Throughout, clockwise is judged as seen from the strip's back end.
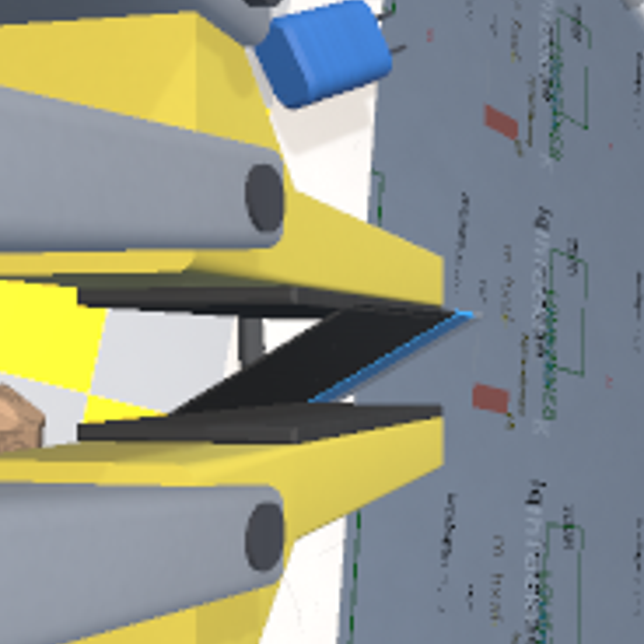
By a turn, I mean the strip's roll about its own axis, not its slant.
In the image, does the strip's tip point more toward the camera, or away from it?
away

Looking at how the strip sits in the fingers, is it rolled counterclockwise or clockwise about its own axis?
counterclockwise
